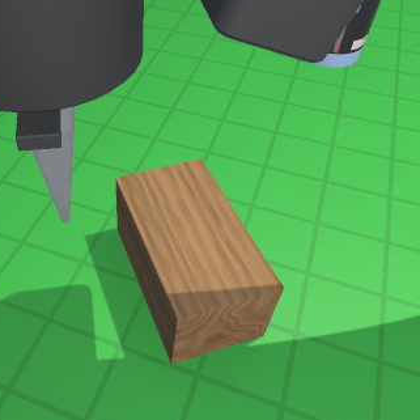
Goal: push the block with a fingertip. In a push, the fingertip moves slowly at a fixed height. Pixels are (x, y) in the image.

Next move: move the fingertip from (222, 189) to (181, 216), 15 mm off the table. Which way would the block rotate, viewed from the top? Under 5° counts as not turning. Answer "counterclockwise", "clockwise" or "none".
counterclockwise
